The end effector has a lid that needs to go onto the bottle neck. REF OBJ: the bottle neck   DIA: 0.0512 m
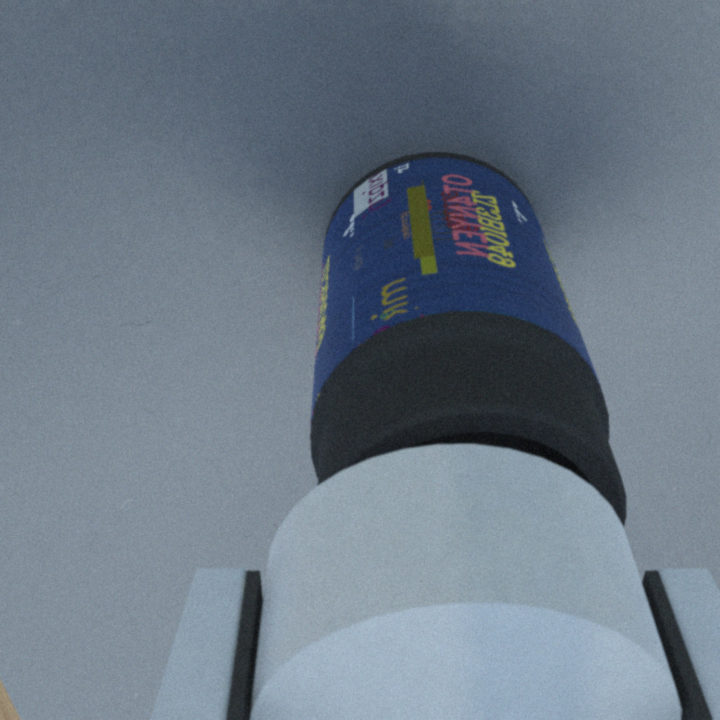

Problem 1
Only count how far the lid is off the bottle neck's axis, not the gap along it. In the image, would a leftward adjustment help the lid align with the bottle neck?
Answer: No
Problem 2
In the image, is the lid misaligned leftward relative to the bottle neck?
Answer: Yes
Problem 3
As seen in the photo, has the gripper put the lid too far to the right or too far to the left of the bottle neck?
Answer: It has put it too far to the left.
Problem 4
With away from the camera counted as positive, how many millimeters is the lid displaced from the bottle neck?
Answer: 1.5 mm
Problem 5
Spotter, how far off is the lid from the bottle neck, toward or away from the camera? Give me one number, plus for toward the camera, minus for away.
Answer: -1.5 mm
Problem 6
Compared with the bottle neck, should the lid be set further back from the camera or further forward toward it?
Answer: Further forward
